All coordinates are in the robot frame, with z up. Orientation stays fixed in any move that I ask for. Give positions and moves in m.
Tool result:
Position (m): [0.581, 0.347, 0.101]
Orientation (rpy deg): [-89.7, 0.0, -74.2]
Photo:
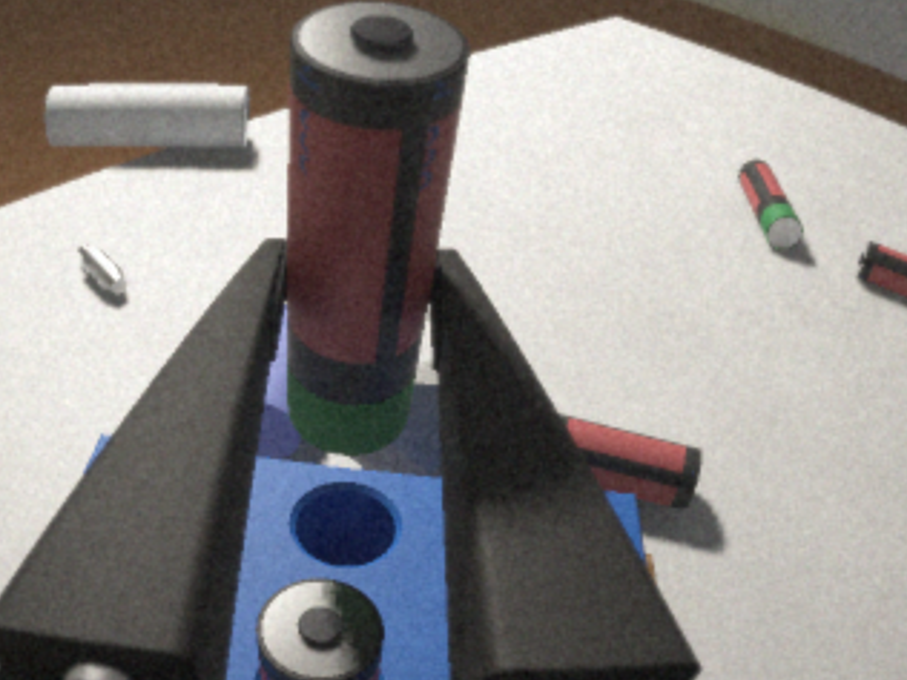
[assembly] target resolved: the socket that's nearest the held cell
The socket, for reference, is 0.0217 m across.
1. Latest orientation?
[-89.7, 0.0, -74.2]
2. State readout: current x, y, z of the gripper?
[0.581, 0.347, 0.101]
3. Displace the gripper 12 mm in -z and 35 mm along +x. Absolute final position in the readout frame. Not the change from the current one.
[0.616, 0.347, 0.089]
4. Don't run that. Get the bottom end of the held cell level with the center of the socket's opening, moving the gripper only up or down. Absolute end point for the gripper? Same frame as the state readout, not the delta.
[0.581, 0.347, 0.058]
